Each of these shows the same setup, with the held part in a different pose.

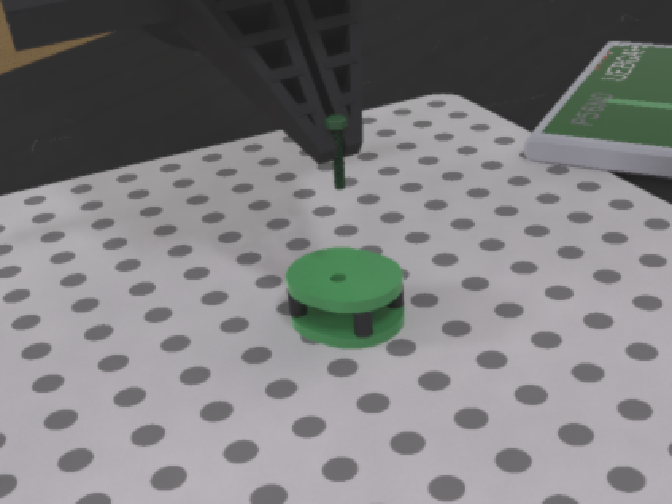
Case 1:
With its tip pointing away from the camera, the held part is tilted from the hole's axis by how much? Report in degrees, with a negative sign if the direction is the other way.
0
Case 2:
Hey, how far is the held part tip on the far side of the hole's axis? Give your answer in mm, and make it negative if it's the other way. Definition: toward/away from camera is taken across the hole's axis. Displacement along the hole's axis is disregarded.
-1.3
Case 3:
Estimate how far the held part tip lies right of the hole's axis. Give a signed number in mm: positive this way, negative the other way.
+2.4
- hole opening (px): (338, 278)
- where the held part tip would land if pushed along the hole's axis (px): (347, 279)

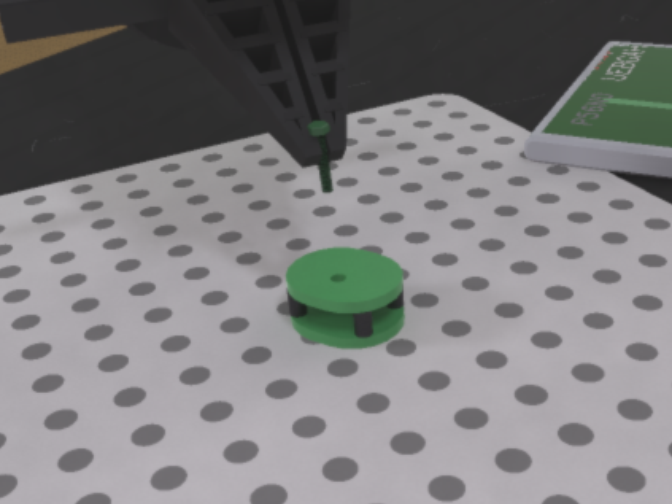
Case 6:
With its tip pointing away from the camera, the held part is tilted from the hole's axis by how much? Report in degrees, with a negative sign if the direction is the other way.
+1
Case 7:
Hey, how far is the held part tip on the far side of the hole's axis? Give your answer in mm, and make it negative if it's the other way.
+2.1
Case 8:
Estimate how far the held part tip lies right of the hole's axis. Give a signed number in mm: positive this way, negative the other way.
-0.8
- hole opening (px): (338, 278)
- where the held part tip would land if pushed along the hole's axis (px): (335, 274)
